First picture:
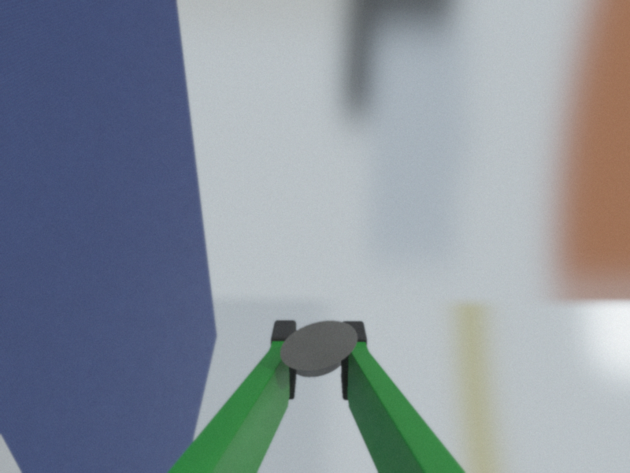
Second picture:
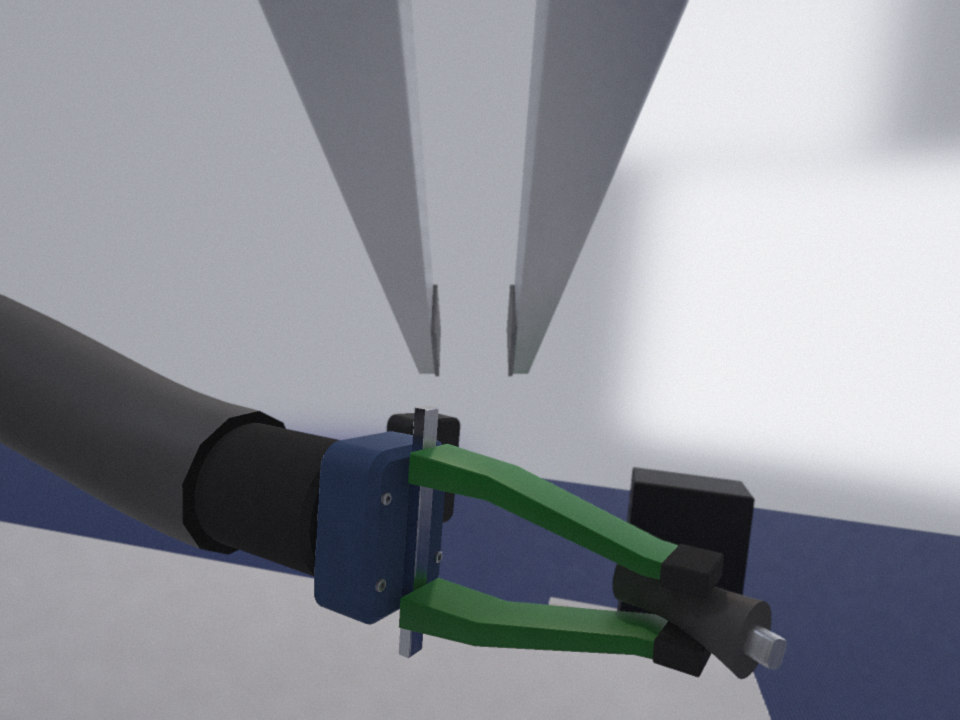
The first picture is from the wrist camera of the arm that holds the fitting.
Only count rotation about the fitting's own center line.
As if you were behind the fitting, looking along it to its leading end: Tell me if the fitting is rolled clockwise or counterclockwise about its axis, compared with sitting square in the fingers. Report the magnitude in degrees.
17 degrees counterclockwise
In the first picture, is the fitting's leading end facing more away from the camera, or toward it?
Away
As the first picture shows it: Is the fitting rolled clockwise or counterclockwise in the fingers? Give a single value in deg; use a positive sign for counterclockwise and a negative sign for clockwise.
17
